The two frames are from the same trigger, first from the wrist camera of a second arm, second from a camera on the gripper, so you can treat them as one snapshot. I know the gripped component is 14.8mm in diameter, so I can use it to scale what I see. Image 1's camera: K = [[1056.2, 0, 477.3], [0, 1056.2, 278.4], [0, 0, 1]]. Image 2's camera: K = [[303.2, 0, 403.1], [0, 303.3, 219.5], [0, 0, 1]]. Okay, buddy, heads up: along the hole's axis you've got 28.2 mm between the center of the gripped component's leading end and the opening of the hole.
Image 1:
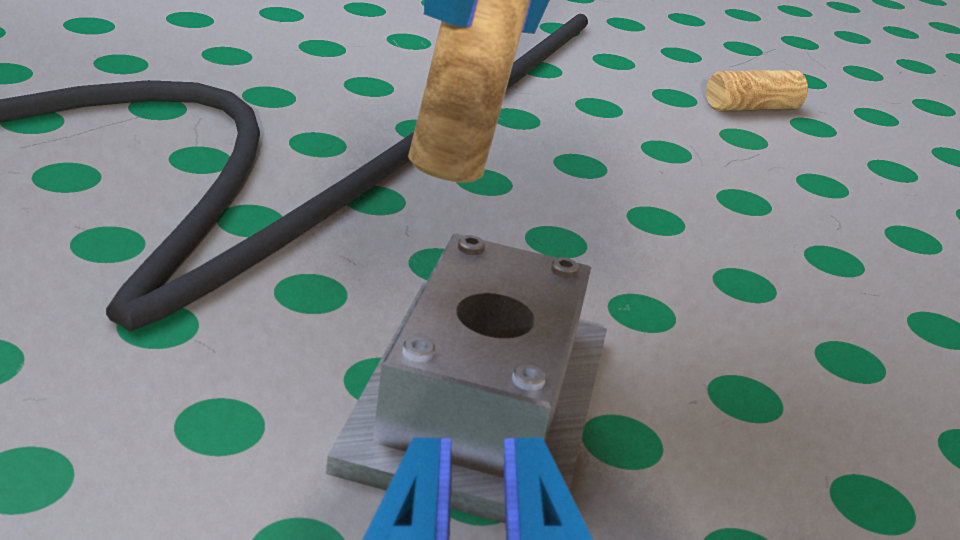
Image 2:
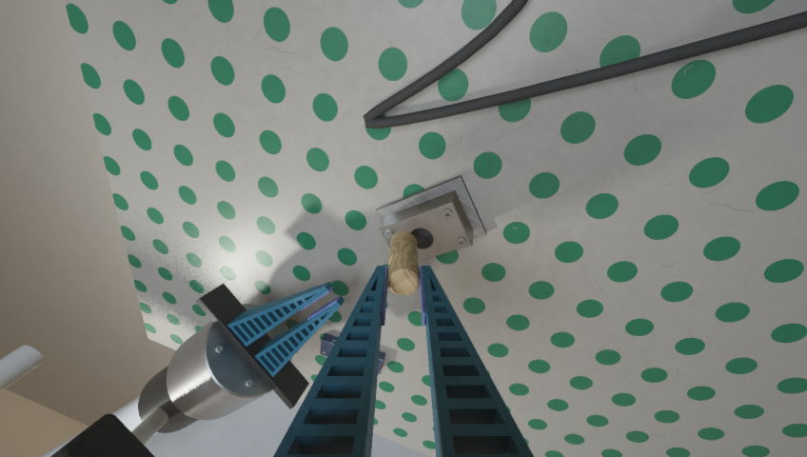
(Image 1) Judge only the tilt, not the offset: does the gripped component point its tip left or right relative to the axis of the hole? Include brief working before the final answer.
Tip at [444, 171]
30 mm back along its center line: [484, 16]
If it were straight, that would be at [465, 20]
The difference has a component of 17.1 px right
At about 5.55 px/mm, that's 17.1 / 5.55 = 3.1 mm
Its back end leans asin(3.1 / 30) = 6° that way, so its tip points left
Answer: left
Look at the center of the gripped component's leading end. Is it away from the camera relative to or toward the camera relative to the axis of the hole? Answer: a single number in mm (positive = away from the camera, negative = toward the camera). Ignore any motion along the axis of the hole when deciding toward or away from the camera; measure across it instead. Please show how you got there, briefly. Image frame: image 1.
Image 1: tip at [444, 171], hole at [495, 315]
Image 2: tip at [403, 242], hole at [421, 238]
Let g be the gap along the axis, d the offset away from image 1's camera, and s the offset to the right in image 1
s ≈ -14.5 mm
In image 1 it looks 25.5 mm out along the axis: 0.84 g + 0.55 d + 0.02 s = 25.5
In image 2 it looks 5.0 mm out along the axis: 0.54 g - 0.65 d + 0.53 s = 5.0
Solving: g = 28.2 mm, d = 3.9 mm
Answer: +3.9
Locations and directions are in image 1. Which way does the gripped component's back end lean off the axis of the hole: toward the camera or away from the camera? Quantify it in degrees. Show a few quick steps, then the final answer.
If it were straight, the gripped component would be seen about 64° from end-on
It's seen about 76° from end-on
Its back end leans 76 - 64 = 12° away from the camera, so its tip points toward the camera
Answer: away, 12°
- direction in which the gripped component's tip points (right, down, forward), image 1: [-0.25, 0.91, 0.33]
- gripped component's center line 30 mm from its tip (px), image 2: [403, 273]
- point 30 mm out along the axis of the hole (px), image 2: [412, 265]
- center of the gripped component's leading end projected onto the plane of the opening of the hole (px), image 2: [413, 219]
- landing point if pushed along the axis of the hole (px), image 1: [427, 293]
